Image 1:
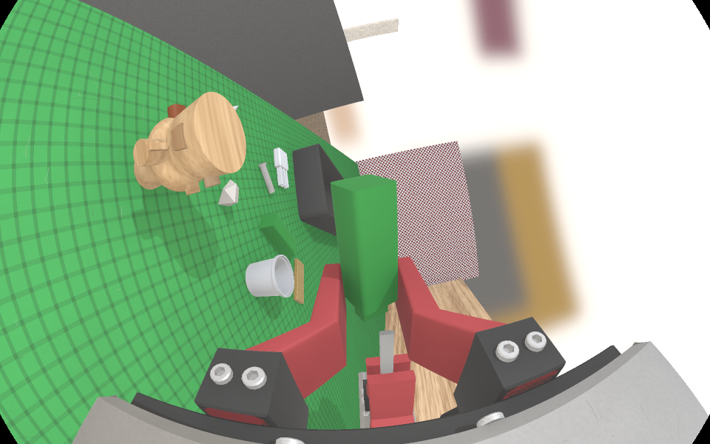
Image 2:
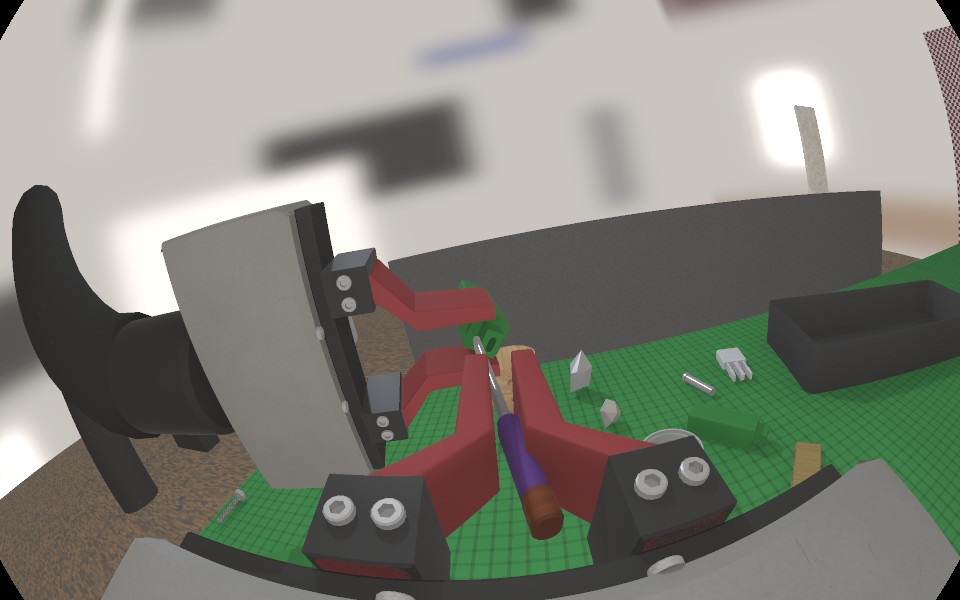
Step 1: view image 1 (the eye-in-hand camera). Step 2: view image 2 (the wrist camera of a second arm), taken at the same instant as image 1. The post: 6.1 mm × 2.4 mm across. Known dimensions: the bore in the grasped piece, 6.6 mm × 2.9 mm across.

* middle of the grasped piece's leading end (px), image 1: (371, 312)
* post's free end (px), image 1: (386, 332)
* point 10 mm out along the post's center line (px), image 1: (386, 314)
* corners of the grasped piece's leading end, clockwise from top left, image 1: (354, 312), (377, 301), (388, 311), (364, 323)
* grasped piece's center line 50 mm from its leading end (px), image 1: (363, 190)
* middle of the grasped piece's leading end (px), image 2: (490, 344)
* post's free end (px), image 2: (476, 343)
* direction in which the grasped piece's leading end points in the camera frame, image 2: [0.19, 0.35, -0.92]
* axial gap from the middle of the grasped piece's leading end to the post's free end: 6.5 mm
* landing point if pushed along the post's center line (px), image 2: (494, 353)
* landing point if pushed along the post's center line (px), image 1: (372, 323)
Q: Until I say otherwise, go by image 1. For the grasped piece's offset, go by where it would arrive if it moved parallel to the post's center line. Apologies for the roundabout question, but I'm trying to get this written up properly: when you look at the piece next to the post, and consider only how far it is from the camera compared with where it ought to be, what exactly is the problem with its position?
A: It's too far from the camera
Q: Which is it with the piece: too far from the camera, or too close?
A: Too far from the camera, 5.7 mm.
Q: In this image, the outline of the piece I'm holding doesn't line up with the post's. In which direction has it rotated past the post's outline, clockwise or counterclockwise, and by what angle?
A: Counterclockwise, 29°.
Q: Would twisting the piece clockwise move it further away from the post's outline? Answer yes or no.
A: No
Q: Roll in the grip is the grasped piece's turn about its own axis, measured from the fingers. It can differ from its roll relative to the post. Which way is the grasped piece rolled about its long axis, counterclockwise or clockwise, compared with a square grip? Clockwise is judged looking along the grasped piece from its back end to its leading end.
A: counterclockwise
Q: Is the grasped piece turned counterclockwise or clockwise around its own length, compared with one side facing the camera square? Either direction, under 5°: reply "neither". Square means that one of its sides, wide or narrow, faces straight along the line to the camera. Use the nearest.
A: counterclockwise
